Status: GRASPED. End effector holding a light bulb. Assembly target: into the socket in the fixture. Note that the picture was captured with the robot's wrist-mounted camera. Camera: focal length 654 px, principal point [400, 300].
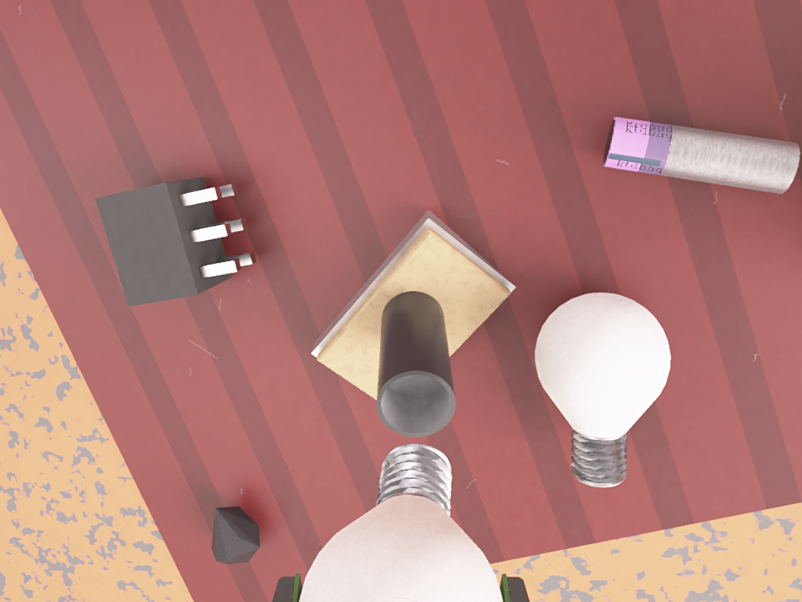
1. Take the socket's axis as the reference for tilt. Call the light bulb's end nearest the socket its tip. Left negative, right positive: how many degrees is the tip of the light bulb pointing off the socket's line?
6°
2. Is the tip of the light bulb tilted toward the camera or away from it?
toward
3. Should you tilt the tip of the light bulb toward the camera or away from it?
away
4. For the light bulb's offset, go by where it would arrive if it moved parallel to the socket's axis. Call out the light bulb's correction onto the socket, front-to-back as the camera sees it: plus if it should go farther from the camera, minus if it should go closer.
-5.8 mm
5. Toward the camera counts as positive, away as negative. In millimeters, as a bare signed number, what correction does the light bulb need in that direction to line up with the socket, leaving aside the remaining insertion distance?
5.8
